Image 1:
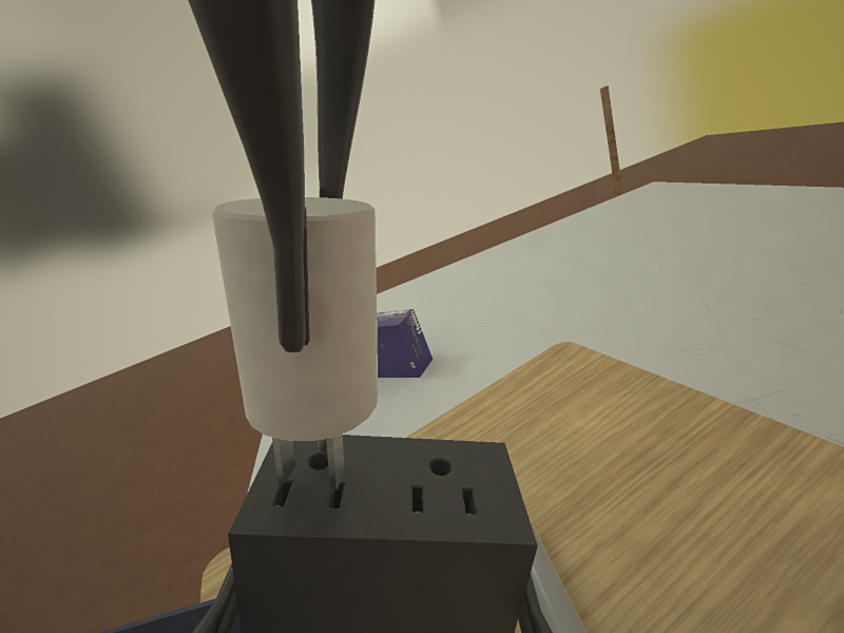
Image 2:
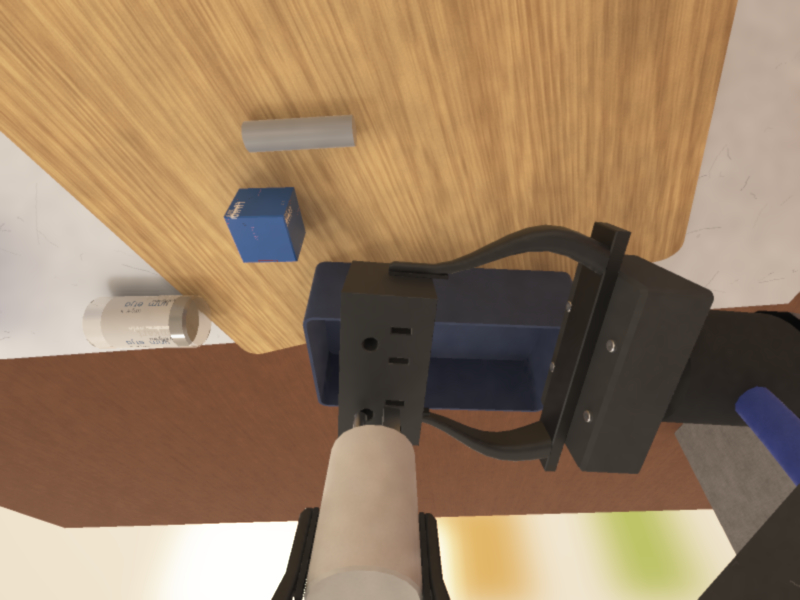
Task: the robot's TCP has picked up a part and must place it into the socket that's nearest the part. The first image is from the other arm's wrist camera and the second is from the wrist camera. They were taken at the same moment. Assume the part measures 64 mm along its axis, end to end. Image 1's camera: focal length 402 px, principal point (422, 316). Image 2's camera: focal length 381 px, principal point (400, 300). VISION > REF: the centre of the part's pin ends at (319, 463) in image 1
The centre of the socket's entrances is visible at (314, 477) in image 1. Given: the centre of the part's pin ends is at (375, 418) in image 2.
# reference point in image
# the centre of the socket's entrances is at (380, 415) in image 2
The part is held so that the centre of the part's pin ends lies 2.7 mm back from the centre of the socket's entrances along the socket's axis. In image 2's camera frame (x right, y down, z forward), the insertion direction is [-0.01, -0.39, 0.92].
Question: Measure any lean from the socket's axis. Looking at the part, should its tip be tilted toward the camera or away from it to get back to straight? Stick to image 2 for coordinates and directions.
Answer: away
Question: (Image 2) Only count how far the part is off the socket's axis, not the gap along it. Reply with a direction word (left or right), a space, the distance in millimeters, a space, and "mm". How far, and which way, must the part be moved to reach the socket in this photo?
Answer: right 2.2 mm
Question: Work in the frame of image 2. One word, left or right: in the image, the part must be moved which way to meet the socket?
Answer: right
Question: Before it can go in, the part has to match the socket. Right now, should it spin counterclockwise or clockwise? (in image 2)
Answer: counterclockwise
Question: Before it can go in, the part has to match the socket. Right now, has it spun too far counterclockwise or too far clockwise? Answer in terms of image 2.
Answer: clockwise
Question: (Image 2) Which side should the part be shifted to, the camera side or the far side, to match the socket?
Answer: The far side, 0.9 mm.
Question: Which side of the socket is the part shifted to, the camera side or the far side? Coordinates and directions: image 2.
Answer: The camera side, 0.9 mm.
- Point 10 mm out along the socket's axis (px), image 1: (314, 445)
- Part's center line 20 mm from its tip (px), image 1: (314, 396)
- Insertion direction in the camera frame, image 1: [-0.08, 0.92, 0.38]
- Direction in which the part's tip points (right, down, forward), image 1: [-0.03, 0.92, 0.38]
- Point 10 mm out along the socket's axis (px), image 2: (380, 433)
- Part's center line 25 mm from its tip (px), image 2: (371, 471)
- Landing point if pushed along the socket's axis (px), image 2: (375, 413)
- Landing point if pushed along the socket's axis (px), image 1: (320, 471)
